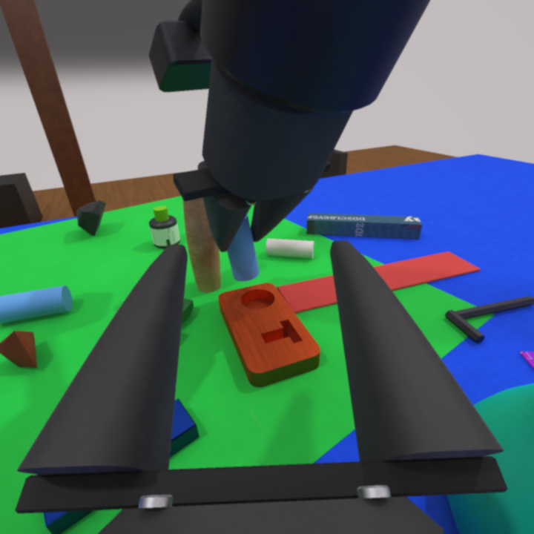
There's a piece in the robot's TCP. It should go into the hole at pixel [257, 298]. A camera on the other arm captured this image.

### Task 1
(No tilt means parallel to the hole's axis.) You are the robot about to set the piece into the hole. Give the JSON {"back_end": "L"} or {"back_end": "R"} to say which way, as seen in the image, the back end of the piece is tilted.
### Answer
{"back_end": "L"}
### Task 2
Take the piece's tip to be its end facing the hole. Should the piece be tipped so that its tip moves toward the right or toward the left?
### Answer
Its tip should move toward the left.
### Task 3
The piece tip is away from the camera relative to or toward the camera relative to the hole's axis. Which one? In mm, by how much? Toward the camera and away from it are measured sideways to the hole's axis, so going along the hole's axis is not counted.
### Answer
15.4 mm away
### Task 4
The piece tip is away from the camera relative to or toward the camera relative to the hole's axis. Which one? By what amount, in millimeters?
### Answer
15.4 mm away
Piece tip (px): (246, 273)
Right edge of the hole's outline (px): (274, 297)
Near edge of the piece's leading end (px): (246, 281)
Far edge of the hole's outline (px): (256, 289)
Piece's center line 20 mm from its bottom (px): (241, 250)
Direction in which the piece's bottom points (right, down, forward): [0.16, 0.85, 0.51]
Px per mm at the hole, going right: 1.4
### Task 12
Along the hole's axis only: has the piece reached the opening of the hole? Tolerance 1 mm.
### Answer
No
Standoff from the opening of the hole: 12.6 mm
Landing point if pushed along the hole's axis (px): (247, 287)
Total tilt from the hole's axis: 8 degrees
